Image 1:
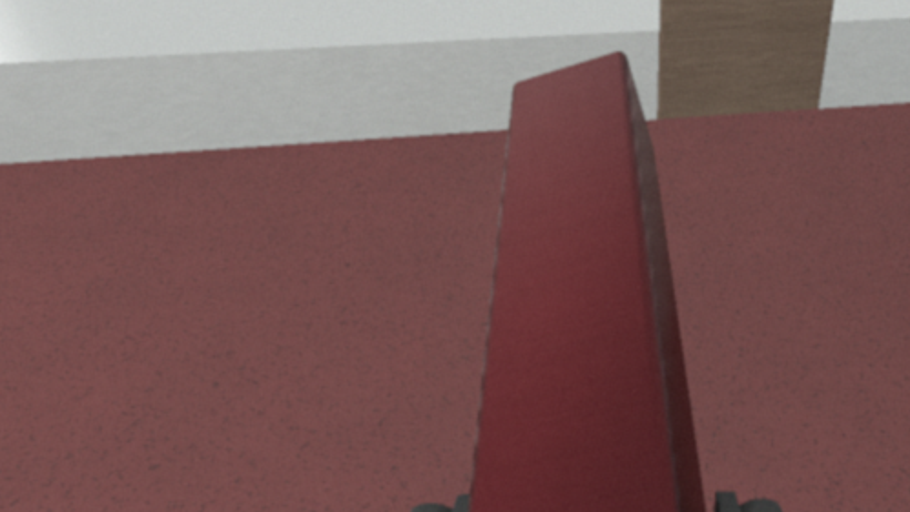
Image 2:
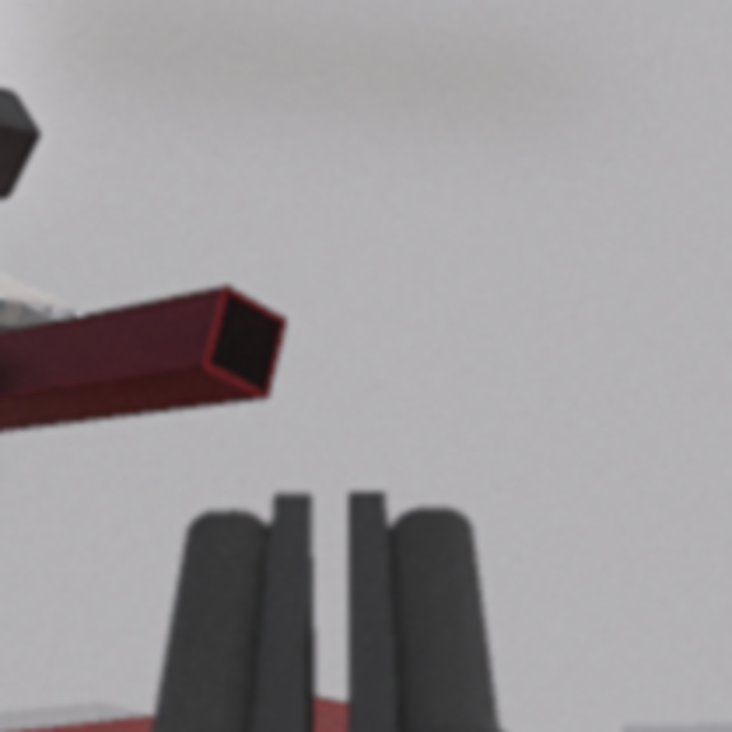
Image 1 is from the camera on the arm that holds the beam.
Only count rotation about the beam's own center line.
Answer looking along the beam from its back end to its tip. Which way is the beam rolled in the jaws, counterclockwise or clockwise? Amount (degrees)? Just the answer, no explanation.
16° counterclockwise
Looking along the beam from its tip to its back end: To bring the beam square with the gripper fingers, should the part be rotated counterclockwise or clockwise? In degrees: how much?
16° counterclockwise
